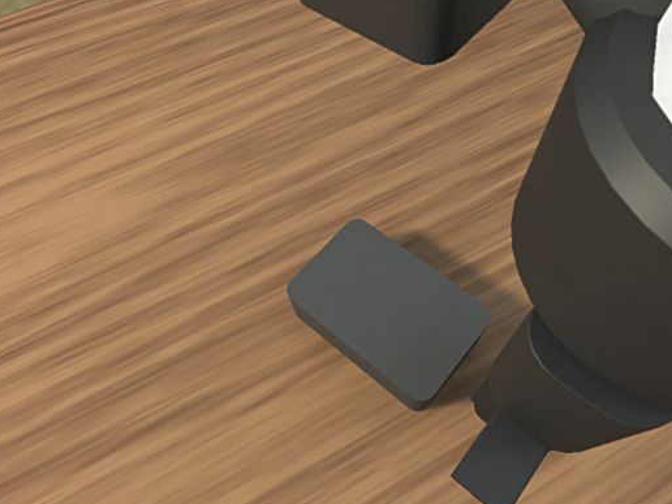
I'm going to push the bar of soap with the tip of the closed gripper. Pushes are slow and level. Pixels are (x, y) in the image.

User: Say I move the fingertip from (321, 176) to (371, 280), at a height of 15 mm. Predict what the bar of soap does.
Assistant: It slides along with almost no turn.
